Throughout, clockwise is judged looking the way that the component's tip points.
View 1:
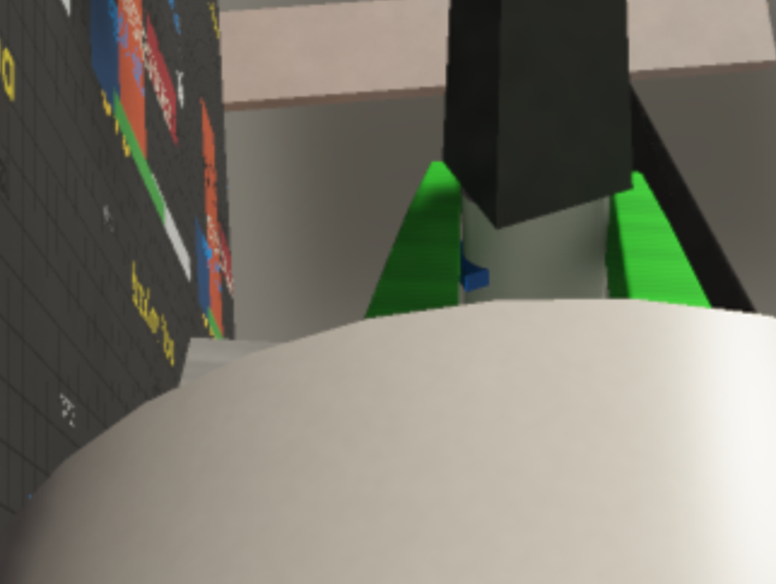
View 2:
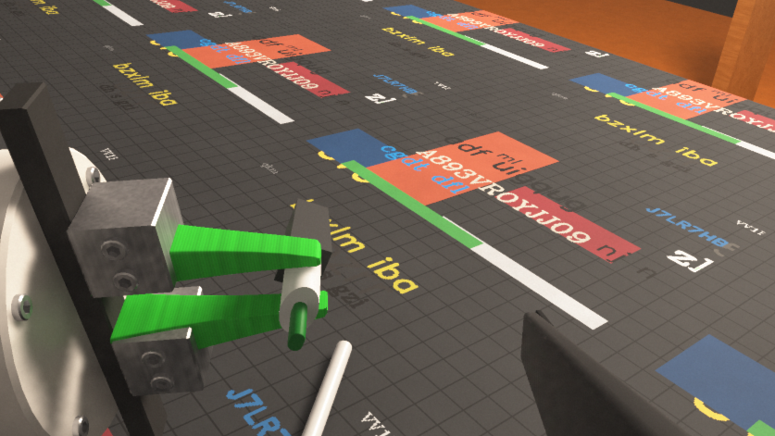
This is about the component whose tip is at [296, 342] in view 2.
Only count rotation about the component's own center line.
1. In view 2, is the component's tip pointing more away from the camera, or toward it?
toward
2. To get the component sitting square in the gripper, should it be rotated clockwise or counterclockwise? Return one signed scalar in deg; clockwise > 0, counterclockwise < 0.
25.3
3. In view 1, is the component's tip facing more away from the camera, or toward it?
away
